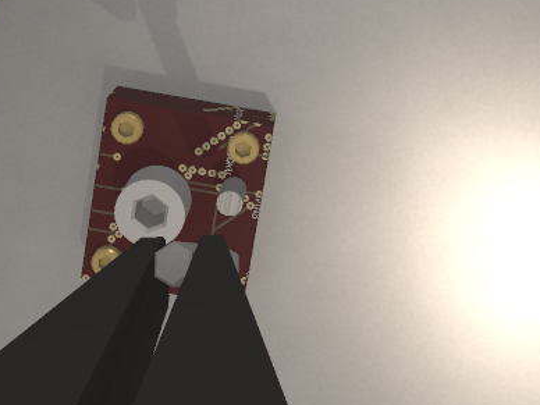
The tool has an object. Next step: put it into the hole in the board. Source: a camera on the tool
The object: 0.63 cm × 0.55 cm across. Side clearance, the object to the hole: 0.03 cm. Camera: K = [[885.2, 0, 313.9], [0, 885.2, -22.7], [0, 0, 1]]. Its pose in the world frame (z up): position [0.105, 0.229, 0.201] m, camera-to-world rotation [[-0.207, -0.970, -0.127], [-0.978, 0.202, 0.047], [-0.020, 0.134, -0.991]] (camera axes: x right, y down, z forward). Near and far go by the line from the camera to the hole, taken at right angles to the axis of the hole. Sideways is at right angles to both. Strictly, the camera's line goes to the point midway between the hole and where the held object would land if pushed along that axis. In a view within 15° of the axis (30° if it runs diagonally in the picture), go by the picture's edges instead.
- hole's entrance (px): (149, 213)
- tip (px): (224, 263)
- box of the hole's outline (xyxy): [134, 198, 165, 229]
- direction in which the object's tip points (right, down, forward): [0.09, 0.31, 0.95]
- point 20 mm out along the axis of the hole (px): (127, 256)
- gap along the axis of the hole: 18 mm
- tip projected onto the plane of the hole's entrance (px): (234, 223)

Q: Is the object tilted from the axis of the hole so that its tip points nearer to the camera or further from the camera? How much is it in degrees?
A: 23 deg further

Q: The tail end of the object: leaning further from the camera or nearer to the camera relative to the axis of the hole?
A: nearer

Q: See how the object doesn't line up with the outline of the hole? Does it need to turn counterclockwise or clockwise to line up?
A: clockwise

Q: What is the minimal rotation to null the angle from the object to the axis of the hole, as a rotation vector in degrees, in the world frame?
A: [-1, -26, 0]

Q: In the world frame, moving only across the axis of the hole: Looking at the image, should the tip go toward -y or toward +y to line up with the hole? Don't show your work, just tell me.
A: +y

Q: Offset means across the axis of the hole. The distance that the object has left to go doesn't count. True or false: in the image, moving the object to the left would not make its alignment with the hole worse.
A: True

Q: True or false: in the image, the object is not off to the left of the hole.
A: True

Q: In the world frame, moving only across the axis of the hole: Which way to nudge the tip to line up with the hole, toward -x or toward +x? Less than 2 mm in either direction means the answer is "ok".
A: +x

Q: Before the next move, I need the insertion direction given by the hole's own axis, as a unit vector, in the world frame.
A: [0.00, 0.00, -1.00]

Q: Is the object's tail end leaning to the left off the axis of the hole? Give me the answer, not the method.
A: yes

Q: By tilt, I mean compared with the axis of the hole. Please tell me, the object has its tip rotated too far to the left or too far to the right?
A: Too far to the right.
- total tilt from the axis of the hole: 26 deg
